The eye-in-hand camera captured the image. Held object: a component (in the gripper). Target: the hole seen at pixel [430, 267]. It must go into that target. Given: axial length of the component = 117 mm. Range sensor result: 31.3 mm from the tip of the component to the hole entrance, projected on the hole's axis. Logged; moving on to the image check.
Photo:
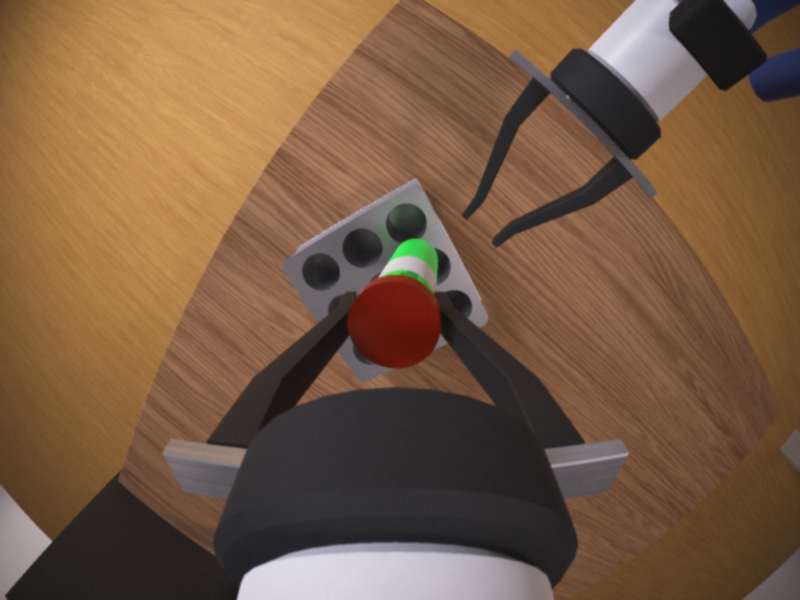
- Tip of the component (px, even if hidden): (416, 260)
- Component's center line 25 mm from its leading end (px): (413, 268)
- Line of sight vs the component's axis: 13°
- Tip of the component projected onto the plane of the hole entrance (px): (415, 249)
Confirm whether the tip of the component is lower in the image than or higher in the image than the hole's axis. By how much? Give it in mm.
Higher, 13 mm
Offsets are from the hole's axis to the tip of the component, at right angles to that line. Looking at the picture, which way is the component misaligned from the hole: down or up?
Up
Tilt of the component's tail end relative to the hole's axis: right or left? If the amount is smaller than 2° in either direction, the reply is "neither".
Left
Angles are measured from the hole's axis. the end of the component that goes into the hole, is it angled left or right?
right
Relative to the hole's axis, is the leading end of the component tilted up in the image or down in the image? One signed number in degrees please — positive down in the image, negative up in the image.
2
